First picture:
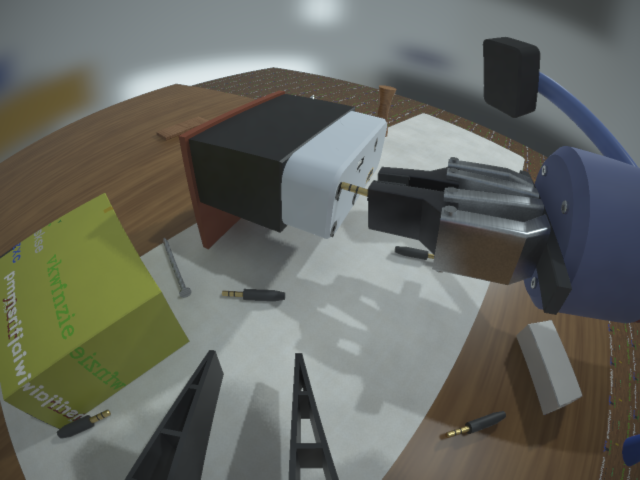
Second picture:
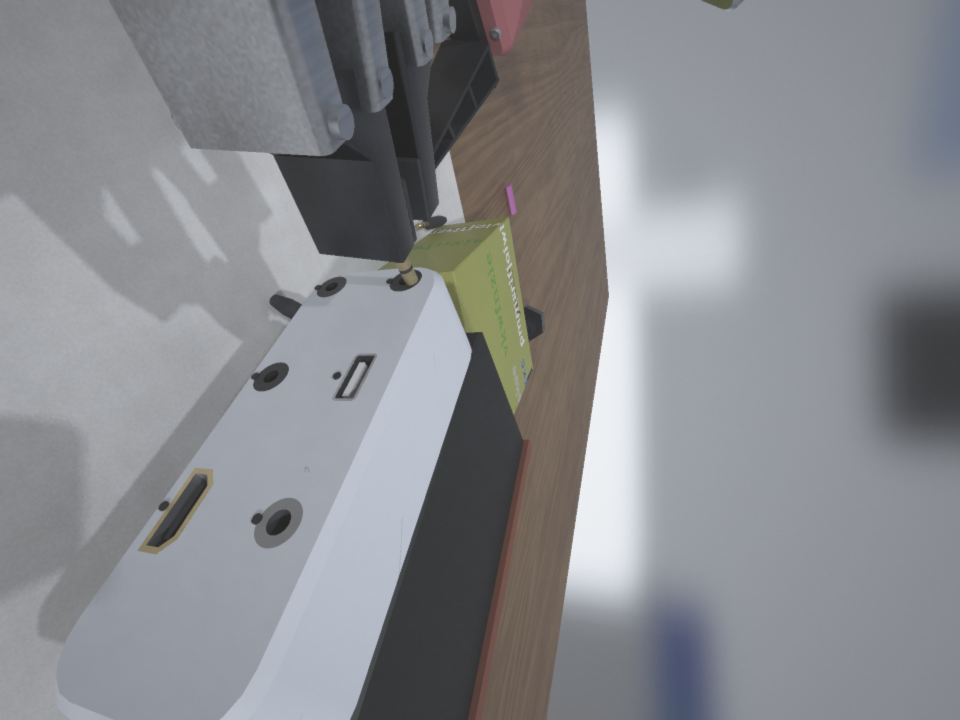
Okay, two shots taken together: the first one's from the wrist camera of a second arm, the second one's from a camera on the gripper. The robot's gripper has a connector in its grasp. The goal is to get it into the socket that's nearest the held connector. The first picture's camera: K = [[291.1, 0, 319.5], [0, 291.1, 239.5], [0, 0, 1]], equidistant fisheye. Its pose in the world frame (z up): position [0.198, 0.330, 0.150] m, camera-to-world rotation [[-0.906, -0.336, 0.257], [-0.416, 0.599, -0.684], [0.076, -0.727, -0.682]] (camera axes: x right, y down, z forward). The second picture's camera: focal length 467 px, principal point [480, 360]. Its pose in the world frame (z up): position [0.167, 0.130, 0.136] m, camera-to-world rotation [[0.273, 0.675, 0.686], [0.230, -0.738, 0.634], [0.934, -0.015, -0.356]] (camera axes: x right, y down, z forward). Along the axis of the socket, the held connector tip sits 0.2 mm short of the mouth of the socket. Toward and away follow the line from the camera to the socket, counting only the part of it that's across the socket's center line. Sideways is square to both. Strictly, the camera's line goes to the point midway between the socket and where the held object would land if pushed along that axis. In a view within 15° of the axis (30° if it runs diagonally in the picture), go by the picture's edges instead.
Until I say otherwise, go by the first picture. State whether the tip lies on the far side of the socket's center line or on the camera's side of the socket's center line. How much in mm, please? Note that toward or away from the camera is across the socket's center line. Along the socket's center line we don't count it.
0 mm

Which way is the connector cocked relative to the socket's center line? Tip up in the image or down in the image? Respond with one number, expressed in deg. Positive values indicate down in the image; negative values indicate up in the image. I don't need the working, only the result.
1

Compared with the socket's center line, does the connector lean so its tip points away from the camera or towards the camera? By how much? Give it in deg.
1 deg towards

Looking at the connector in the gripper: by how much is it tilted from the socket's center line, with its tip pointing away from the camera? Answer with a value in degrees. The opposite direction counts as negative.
-1
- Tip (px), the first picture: [341, 184]
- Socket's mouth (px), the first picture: [338, 190]
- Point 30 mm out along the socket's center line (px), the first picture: [399, 211]
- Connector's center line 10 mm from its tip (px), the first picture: [361, 191]
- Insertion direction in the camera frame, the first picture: [-0.91, -0.34, 0.26]
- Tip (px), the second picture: [412, 282]
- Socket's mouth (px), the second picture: [405, 280]
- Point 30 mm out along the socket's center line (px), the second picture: [353, 172]
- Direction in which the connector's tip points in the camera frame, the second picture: [0.28, 0.66, 0.70]
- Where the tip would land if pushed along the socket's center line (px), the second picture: [412, 283]
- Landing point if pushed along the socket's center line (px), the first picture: [340, 184]

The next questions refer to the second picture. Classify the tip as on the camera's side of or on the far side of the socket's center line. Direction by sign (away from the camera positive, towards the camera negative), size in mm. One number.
-3
